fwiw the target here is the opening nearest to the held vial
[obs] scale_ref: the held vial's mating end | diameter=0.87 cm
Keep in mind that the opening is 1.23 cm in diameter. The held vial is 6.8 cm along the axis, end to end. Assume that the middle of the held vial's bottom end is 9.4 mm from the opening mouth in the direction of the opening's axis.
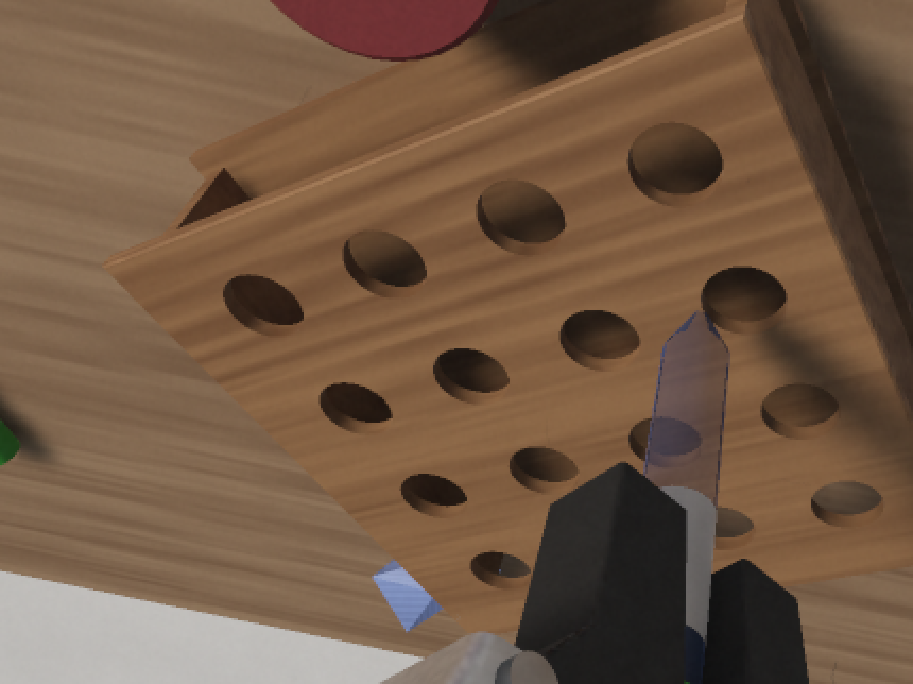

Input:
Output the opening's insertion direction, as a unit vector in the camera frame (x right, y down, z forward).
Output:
[0.12, -0.72, 0.69]
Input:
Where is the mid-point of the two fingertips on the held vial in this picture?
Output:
[679, 555]
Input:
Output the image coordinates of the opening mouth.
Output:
[743, 301]
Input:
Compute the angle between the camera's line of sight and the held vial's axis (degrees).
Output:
39.8
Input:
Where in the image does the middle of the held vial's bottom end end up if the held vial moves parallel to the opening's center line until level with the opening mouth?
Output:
[707, 273]
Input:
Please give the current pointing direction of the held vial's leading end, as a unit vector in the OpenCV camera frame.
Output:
[0.09, -0.71, 0.70]
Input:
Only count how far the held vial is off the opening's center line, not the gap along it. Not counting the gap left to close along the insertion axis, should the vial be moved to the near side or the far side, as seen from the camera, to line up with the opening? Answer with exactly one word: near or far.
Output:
far
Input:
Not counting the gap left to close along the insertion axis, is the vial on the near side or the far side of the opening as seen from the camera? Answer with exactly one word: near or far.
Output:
near
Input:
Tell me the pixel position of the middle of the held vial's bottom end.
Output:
[700, 317]
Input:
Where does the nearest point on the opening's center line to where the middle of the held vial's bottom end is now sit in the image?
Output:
[738, 345]
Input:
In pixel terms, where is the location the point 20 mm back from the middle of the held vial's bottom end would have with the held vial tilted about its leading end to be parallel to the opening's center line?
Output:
[683, 424]
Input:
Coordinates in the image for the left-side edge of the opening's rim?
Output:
[700, 295]
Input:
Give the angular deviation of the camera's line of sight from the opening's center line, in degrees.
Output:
39.2
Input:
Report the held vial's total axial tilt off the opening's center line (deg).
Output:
1.5
